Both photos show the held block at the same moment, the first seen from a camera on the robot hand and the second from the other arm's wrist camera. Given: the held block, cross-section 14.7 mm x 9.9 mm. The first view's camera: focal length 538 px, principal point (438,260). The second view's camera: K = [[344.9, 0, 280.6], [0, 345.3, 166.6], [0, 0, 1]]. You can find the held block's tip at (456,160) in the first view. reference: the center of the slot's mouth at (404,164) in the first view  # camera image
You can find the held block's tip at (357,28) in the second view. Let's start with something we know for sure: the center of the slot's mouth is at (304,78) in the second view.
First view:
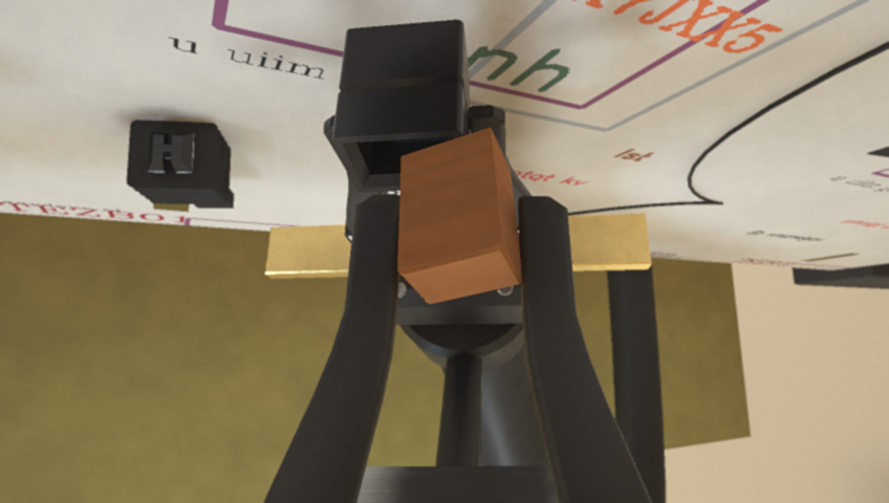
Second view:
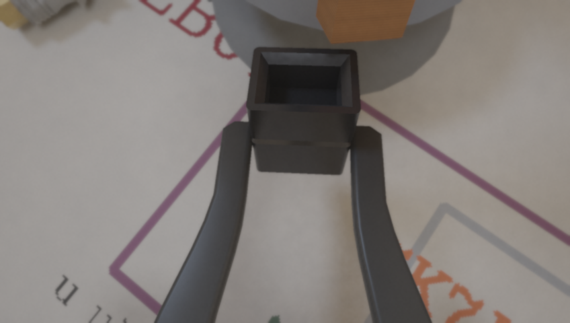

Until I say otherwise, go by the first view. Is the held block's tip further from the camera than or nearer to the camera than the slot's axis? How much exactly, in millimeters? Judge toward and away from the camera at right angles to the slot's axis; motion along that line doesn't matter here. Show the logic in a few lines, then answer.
The first view: leading end at (456,160), slot at (404,164)
The second view: leading end at (357,28), slot at (304,78)
Let g be the gap along the axis, d the offset away from the first view's camera, and s the offset to the right in the first view
s ≈ 8.8 mm
In the first view it looks -1.1 mm out along the axis: 0.83 g + 0.56 d - 0.03 s = -1.1
In the second view it looks 9.9 mm out along the axis: 0.69 g - 0.71 d - 0.11 s = 9.9
Solving: g = 5.6 mm, d = -9.8 mm
Final answer: Nearer, 9.8 mm
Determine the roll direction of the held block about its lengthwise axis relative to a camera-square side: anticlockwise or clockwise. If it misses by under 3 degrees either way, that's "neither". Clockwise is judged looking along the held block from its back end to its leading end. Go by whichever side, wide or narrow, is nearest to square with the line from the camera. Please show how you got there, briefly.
Across its leading end, its midline runs from (417,173) to (497,148)
Square to the camera, that would run from (414,163) to (499,158)
So it's rolled about 20° anticlockwise
Final answer: Anticlockwise
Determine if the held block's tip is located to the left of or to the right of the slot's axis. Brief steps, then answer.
Leading end at (456,160), slot at (404,164)
Gap along the axis ≈ 5.6 mm
Pushed straight in, it lands at (457,132)
Its miss has a component of 51.0 px to the right
Scale that way ≈ 5.82 px/mm
Offset = 51.0 / 5.82 = 8.8 mm
Final answer: Right
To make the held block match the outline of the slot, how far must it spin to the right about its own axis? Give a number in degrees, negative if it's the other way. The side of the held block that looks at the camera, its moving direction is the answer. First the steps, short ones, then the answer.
Across its leading end, its midline runs from (417,173) to (497,148)
Matched to the slot, that would run from (414,165) to (499,156)
So it's rolled about 16° to the left
Final answer: 16
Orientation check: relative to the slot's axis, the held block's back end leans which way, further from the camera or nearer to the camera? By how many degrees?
Nearer, 9 degrees
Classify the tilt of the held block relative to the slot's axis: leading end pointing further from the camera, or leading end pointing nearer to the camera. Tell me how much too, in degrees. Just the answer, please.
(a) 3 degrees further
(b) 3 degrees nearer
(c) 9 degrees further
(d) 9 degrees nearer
c
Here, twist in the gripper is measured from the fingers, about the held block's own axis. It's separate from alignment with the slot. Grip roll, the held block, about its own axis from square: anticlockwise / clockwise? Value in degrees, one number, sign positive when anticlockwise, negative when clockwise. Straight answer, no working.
22
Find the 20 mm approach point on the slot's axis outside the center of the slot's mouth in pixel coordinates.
(398,265)
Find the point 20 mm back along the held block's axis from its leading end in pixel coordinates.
(461,265)
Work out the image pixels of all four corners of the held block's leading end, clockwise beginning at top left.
(405,155), (488,128), (506,166), (428,189)
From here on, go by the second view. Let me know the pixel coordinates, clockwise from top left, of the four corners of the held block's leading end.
(318,19), (380,15), (397,38), (331,44)
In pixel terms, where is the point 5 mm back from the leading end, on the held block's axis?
(363,4)
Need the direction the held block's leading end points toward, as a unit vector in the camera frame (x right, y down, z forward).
[-0.05, 0.62, 0.78]
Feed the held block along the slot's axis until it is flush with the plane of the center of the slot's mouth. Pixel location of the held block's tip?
(352,50)
